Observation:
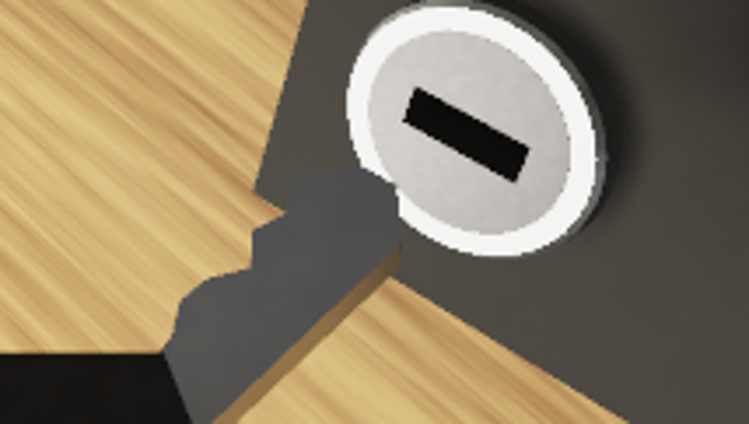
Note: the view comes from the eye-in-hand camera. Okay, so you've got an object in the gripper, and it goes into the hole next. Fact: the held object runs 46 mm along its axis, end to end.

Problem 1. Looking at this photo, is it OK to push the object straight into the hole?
No. Swing the object's rear end 12° up in the image and 18° toward the camera, pivoting on its tip. Move the object 2.4 mm away from the camera. Then push it straight in.

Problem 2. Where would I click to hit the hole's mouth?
(465, 134)

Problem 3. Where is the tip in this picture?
(380, 187)

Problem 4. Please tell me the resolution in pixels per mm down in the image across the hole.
16.0

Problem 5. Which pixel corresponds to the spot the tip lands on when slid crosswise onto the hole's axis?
(352, 202)

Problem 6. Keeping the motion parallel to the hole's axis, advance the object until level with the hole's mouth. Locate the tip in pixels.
(493, 118)

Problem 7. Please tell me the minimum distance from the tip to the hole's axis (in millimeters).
2.4 mm
